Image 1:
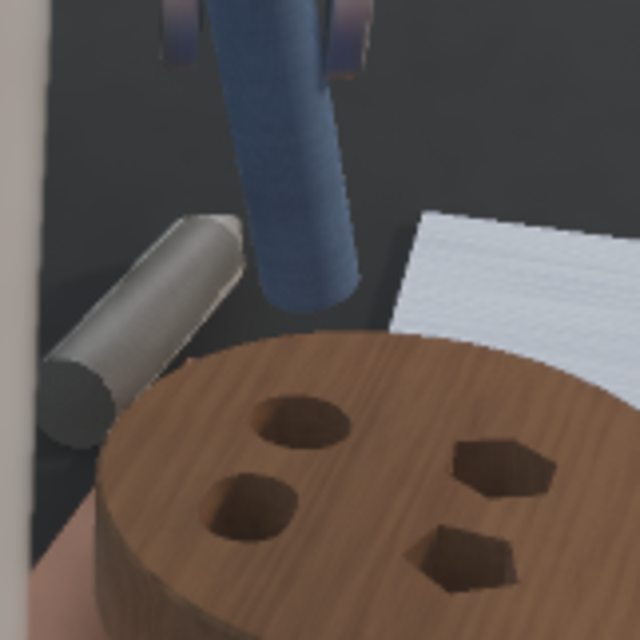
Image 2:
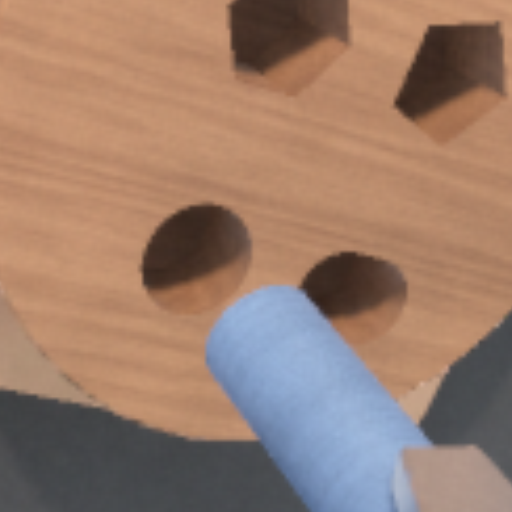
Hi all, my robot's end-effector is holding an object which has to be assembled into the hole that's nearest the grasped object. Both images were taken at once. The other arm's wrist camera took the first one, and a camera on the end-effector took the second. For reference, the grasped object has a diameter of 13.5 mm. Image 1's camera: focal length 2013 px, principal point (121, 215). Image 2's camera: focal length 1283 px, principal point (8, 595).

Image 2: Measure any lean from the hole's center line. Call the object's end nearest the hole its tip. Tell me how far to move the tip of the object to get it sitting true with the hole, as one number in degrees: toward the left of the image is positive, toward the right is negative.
-9°

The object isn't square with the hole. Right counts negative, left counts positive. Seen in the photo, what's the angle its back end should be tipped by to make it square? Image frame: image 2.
9°

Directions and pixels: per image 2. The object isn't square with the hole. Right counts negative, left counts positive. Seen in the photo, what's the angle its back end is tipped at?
-9°

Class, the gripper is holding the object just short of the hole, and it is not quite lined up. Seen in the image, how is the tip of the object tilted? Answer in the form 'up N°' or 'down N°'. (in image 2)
up 13°

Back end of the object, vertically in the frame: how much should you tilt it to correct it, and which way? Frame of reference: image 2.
13°, up
